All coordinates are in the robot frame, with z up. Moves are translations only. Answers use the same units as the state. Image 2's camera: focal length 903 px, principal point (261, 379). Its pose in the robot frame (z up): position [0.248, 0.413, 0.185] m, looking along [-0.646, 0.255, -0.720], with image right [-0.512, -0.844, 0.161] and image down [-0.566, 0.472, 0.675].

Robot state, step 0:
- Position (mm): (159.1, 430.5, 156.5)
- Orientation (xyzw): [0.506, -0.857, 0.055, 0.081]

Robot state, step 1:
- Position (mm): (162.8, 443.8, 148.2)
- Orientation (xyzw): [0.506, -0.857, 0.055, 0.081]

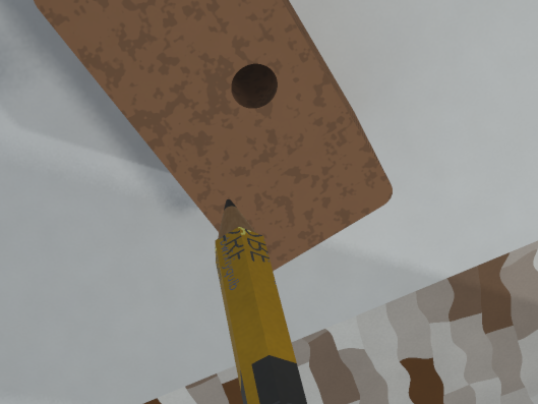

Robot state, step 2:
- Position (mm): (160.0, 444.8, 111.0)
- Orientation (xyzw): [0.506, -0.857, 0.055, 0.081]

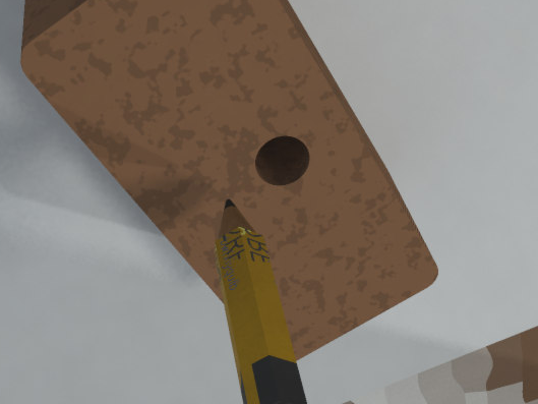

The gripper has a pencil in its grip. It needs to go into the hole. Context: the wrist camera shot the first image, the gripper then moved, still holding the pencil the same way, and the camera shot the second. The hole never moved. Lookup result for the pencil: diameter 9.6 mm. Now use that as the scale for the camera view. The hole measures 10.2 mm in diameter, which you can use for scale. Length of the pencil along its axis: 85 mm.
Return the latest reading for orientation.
[0.506, -0.857, 0.055, 0.081]
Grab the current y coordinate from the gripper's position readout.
444.8 mm
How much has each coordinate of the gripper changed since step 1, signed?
(-2.8, 1.0, -37.2)
